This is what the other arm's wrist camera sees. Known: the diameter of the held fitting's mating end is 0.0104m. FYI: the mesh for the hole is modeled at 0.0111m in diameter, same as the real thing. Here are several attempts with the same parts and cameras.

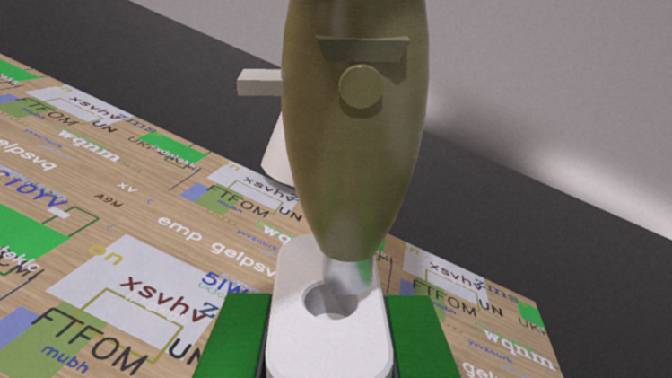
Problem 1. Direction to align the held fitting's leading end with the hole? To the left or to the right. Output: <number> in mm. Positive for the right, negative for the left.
-3
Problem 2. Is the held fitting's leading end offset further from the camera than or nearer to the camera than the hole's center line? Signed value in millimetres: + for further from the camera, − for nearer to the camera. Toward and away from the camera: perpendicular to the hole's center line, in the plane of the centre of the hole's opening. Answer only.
3
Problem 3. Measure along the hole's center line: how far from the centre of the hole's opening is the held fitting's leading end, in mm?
3 mm

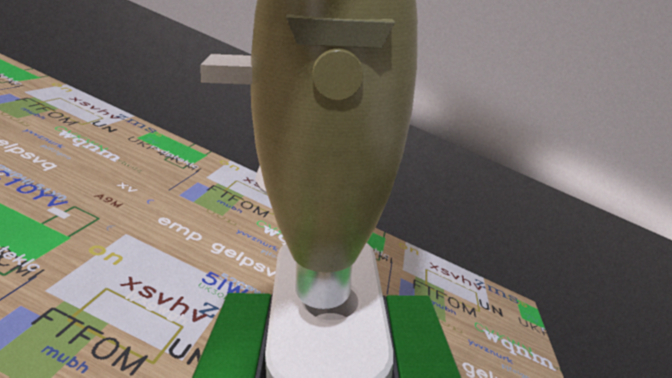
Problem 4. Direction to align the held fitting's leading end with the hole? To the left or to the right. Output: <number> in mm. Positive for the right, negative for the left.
2
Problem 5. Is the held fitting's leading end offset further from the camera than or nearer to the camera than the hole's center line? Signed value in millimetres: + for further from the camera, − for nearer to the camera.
-6
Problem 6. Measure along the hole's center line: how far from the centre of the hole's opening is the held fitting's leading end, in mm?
7 mm

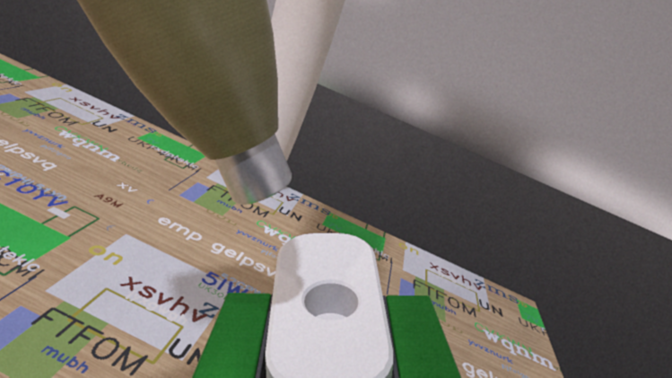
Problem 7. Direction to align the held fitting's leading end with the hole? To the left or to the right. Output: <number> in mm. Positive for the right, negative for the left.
12
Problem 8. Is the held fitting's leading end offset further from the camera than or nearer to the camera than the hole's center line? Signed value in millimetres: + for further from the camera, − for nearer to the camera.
-8
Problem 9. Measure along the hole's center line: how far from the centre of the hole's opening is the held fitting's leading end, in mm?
30 mm

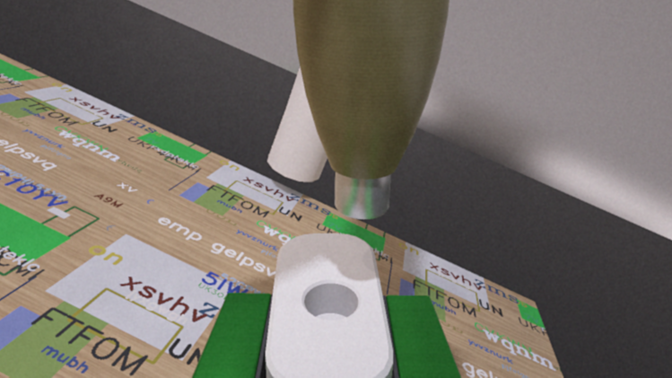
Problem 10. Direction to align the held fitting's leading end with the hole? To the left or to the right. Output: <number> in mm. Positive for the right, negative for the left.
-5
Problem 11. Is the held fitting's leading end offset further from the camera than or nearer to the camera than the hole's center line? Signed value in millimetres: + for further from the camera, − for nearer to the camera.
3
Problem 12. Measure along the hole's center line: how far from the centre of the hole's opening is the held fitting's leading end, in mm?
20 mm

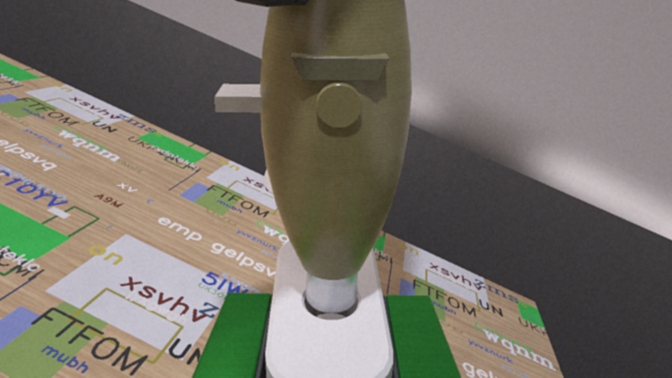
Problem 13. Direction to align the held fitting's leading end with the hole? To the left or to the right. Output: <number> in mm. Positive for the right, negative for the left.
0
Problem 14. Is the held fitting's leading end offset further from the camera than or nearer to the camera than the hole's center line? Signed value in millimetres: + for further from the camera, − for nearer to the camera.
0
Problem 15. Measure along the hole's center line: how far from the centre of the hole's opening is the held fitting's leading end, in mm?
1 mm

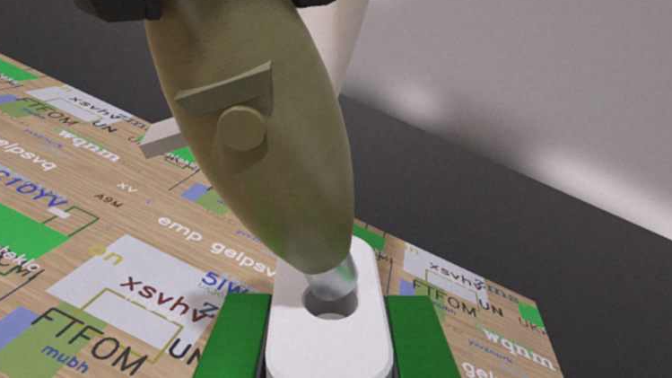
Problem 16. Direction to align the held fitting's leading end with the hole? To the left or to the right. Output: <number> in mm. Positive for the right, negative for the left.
-1
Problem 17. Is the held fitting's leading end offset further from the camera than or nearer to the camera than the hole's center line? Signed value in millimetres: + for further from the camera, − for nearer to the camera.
2
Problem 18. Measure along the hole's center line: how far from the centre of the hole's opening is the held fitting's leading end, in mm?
3 mm
